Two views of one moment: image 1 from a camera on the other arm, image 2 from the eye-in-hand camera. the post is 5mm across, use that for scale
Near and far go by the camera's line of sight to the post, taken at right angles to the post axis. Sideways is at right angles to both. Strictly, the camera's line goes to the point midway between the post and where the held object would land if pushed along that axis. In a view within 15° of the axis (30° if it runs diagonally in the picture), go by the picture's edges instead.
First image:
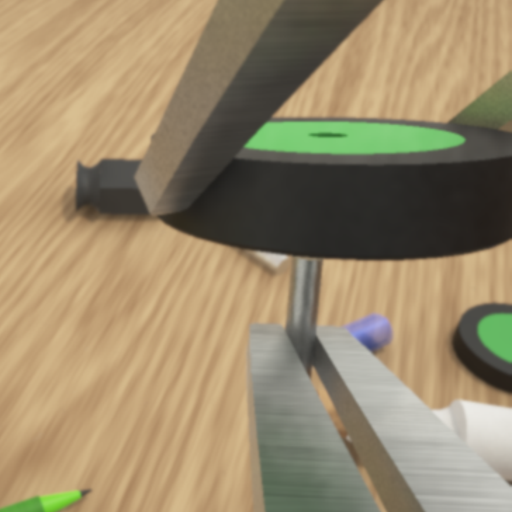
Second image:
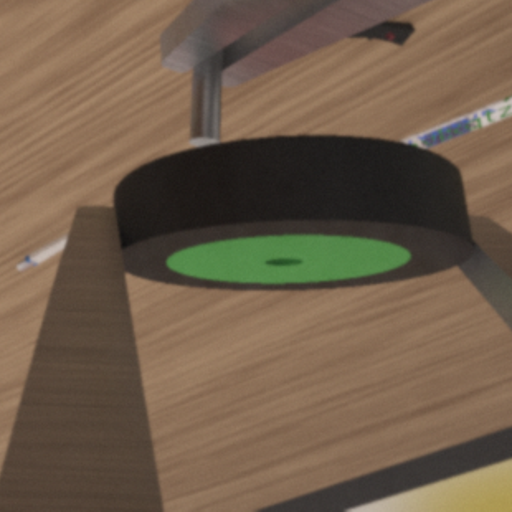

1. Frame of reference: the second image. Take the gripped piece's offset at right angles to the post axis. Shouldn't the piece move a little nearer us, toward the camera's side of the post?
No

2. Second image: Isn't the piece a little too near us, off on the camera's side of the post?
Yes

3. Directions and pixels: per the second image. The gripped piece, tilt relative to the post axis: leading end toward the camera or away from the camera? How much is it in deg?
away, 2°

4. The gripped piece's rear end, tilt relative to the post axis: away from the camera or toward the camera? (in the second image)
toward

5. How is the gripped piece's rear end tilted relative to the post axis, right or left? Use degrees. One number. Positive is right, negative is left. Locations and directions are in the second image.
5

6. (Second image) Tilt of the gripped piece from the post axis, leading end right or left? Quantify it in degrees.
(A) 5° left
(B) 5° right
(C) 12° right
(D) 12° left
A

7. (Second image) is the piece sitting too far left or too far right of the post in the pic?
too far right
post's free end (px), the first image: (307, 256)
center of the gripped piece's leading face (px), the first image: (321, 211)
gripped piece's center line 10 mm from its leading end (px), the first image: (327, 141)
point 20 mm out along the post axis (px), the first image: (319, 133)
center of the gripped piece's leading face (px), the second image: (277, 188)
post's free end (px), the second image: (204, 142)
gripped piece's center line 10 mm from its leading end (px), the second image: (283, 255)
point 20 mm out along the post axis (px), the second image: (200, 263)
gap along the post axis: 9.6 mm
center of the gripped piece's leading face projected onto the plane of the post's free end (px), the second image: (277, 128)
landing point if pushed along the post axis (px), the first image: (315, 276)
